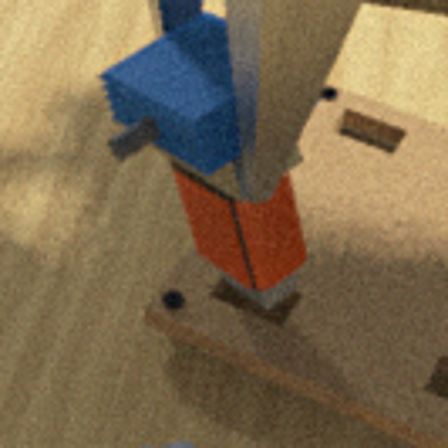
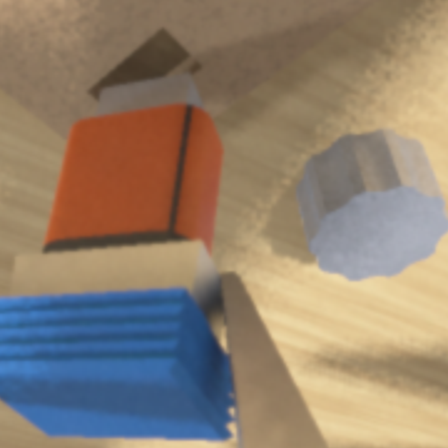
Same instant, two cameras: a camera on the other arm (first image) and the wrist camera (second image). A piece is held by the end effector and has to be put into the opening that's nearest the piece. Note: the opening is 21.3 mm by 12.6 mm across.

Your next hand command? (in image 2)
Swing the piece's rear end 11 deg right and 10 deg closer to the camera, pivoting on its tip. Roll it 22 deg counterclockwise, as seen from its rear end. Move the piece 1.8 mm left. Then guide it straight in.

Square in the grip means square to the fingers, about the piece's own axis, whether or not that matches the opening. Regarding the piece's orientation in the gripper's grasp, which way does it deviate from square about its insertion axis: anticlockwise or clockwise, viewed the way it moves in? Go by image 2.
Anticlockwise

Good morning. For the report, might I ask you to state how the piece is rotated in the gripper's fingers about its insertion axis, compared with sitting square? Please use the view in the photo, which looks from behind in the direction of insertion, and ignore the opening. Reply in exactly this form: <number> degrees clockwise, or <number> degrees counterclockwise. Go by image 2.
15 degrees counterclockwise

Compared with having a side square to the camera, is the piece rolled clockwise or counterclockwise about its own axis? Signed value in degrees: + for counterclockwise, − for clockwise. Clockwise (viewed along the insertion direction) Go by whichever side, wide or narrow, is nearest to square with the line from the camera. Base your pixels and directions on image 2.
27
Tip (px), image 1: [259, 284]
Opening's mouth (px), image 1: [255, 295]
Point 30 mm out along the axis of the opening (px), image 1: [261, 214]
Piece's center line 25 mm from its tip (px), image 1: [240, 209]
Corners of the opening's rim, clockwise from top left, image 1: [231, 264], [302, 294], [281, 327], [208, 295]
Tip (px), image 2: [153, 97]
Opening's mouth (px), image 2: [143, 79]
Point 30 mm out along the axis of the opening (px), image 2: [150, 178]
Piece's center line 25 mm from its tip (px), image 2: [136, 198]
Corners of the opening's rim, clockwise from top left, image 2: [86, 91], [162, 26], [203, 67], [126, 126]
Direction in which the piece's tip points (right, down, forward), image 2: [0.16, -0.89, 0.42]
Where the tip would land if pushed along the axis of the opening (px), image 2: [152, 78]
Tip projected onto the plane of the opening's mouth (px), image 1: [258, 300]
